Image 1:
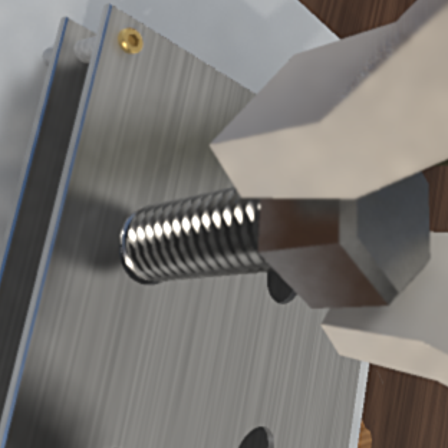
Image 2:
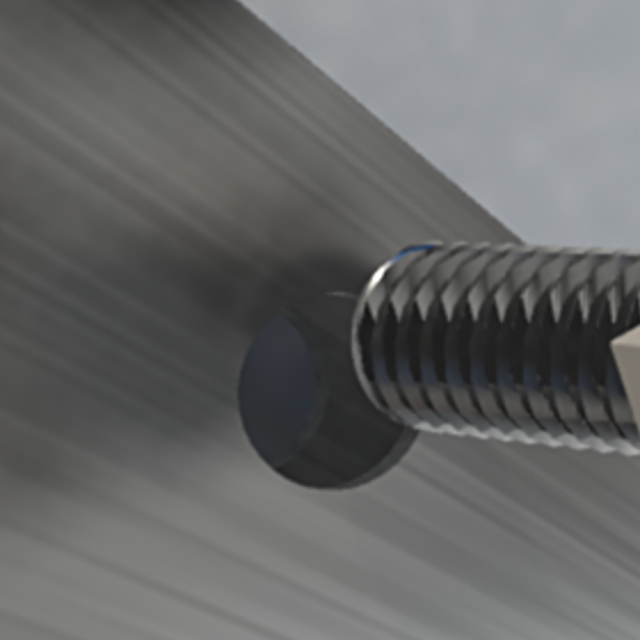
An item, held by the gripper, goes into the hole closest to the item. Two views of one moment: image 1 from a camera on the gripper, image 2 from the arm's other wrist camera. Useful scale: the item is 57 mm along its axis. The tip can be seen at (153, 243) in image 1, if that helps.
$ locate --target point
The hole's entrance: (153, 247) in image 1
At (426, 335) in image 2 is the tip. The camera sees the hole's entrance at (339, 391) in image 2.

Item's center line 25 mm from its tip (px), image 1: (241, 230)
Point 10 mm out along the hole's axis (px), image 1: (184, 250)
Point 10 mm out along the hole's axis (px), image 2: (411, 395)
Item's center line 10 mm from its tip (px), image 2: (518, 342)
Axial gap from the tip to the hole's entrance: 7 mm
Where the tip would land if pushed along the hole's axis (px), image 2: (375, 335)
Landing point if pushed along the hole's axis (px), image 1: (131, 241)

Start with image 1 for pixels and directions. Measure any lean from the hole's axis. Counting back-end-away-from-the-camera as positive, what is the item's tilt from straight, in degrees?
-1.6 degrees

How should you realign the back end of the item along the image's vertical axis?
Tilt it down

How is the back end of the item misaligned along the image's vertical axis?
Tilted up

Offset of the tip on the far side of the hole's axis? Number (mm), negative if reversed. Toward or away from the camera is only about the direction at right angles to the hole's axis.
-6
